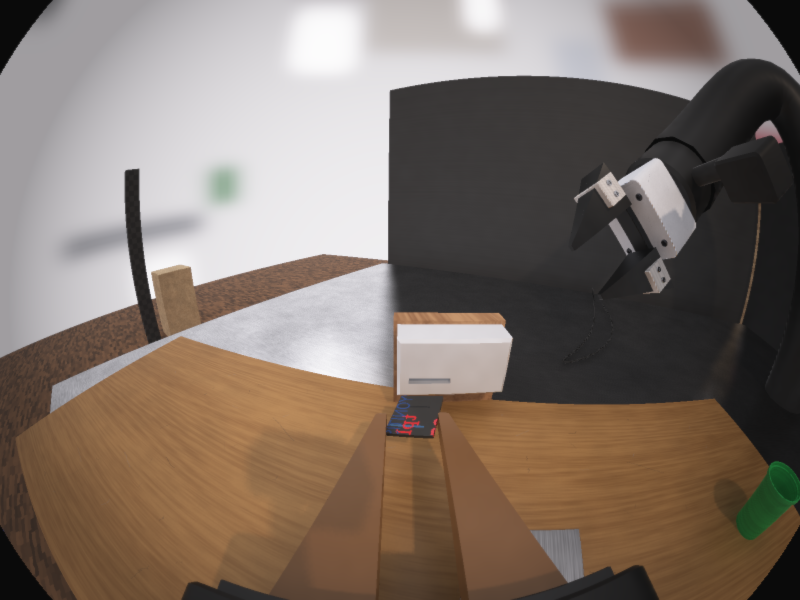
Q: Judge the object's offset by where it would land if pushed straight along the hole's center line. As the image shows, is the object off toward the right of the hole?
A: No

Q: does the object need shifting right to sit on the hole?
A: yes

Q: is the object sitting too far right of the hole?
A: no

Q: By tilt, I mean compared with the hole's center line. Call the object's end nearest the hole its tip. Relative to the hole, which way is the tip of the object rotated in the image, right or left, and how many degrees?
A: Right, 15 degrees

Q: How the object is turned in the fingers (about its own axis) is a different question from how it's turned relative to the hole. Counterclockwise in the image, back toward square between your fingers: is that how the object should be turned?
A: No

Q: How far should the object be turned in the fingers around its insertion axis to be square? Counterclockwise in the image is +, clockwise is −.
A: -9°

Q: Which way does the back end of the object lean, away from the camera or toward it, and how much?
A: Toward the camera, 3 degrees.

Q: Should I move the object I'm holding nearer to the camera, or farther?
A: I should move it farther.

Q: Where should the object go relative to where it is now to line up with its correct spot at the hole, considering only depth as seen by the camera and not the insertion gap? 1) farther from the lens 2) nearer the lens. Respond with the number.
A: 1

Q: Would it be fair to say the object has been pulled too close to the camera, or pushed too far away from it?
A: pulled

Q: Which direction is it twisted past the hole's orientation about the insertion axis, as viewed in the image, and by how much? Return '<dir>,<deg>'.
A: counterclockwise,10
